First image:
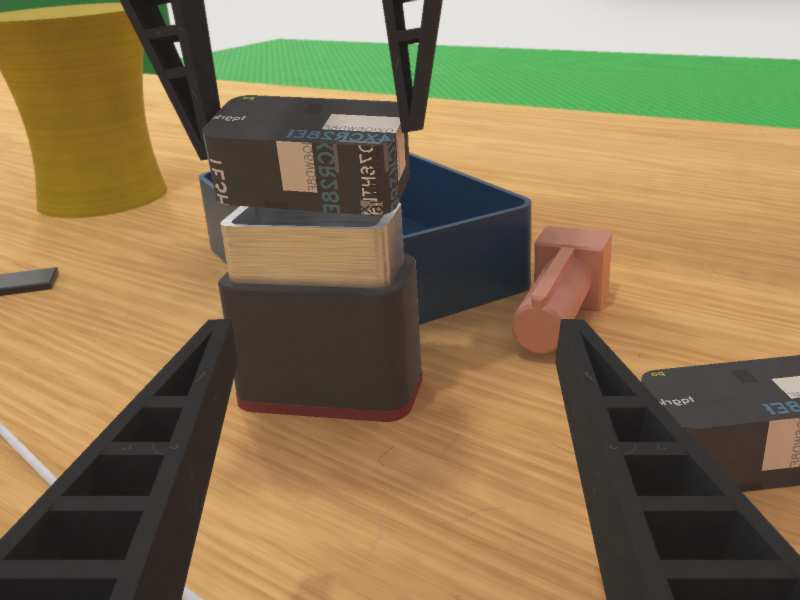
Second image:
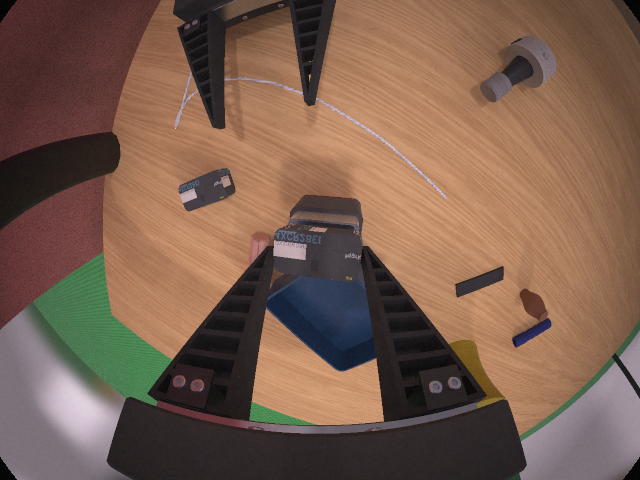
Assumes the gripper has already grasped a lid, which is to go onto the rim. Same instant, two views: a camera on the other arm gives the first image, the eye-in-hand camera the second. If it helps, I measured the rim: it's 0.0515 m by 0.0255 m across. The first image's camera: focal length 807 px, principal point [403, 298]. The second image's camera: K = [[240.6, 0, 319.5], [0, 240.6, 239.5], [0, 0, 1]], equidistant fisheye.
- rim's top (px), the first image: [311, 213]
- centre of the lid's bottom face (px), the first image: [314, 185]
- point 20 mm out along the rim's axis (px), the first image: [304, 148]
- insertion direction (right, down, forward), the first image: [0.06, 0.91, 0.42]
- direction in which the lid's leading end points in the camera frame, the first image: [0.04, 0.80, 0.60]
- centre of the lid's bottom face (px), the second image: [321, 247]
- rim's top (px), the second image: [322, 237]
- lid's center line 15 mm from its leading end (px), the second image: [317, 252]
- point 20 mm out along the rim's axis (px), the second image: [319, 248]
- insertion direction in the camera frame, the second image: [0.12, -0.39, 0.91]
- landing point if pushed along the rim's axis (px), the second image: [322, 243]
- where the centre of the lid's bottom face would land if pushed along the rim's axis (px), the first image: [316, 207]

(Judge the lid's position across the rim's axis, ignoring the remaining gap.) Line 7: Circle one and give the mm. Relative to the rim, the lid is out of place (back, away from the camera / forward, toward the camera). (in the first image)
Back, away from the camera, 5 mm

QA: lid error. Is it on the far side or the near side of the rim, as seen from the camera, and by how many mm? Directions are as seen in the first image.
Far side, 5 mm

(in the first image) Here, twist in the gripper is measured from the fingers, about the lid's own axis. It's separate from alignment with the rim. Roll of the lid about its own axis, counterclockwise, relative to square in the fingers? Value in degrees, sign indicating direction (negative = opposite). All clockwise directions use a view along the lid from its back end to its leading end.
-5

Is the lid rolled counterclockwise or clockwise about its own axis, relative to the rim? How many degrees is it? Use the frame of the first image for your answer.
0°

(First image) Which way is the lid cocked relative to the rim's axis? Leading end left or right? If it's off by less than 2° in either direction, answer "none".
none

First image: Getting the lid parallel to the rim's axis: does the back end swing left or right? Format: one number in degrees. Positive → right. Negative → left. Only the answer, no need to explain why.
1

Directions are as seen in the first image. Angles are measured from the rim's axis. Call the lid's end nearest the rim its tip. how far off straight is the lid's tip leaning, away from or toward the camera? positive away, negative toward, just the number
+12°

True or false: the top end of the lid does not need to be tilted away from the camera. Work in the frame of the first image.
False
